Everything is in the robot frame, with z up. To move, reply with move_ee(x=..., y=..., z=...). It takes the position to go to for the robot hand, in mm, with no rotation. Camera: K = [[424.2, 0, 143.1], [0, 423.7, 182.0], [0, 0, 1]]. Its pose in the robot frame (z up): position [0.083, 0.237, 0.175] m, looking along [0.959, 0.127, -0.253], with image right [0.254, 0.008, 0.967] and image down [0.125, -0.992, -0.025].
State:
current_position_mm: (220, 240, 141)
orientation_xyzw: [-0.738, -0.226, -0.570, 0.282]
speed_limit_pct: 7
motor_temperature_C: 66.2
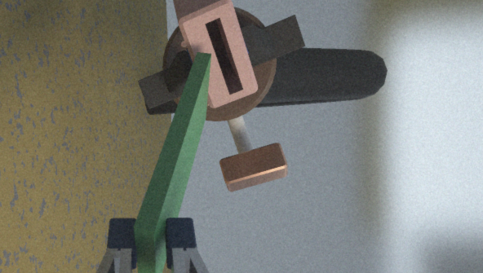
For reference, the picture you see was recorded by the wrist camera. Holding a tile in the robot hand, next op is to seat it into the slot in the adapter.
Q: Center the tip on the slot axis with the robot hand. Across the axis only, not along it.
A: move_ee(x=215, y=249, z=153)
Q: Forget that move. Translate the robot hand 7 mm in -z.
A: move_ee(x=220, y=240, z=134)
